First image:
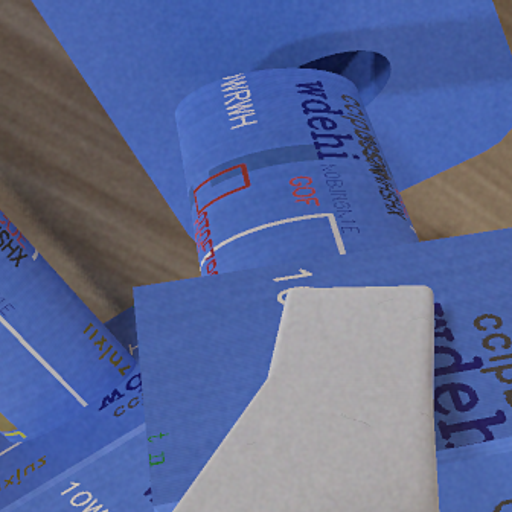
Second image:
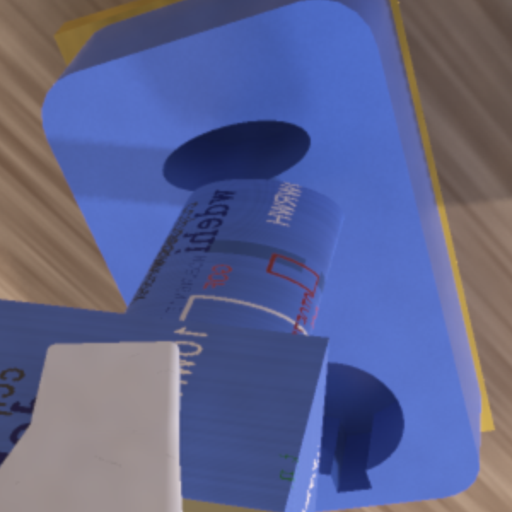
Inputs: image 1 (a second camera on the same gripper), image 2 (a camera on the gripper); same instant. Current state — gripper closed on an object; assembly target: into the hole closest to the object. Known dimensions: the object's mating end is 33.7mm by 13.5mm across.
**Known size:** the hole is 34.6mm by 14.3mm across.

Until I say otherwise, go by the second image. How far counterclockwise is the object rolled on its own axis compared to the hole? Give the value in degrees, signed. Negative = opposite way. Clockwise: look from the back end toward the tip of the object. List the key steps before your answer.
Across its tip, its midline runs from [196, 200] to [336, 214]
Matched to the hole, that would run from [200, 223] to [334, 191]
So it's rolled about 19° clockwise
Answer: -19
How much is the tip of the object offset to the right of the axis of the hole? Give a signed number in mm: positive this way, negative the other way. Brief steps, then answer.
Tip at [265, 207], hole at [234, 157]
Gap along the axis ≈ 10.4 mm
Pushed straight in, it lands at [273, 184]
Its miss has a component of 46.2 px right
Scale that way ≈ 4.58 px/mm
Offset = 46.2 / 4.58 = 10.1 mm
Answer: 10.1
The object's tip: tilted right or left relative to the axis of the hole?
Right
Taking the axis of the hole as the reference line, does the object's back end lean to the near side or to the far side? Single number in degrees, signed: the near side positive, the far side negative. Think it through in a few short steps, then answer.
If it were straight, the object would be seen about 30° from end-on
It's seen about 27° from end-on
Its back end leans 30 - 27 = 3° to the near side, so its tip points to the far side
Answer: 3
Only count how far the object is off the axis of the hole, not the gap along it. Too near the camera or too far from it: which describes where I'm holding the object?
Too far from it.
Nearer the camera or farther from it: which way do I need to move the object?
Nearer the camera.
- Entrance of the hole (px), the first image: [310, 100]
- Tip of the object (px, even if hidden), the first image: [267, 101]
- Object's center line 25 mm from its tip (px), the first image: [287, 171]
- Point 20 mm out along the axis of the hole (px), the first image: [325, 146]
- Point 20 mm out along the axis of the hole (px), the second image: [216, 202]
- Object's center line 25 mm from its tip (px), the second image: [242, 263]
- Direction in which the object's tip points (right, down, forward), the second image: [0.22, -0.65, 0.73]
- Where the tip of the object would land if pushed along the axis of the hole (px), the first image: [261, 78]
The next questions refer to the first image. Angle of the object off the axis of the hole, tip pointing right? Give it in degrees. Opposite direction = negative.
-1
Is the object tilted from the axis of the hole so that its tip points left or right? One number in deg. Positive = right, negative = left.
-1
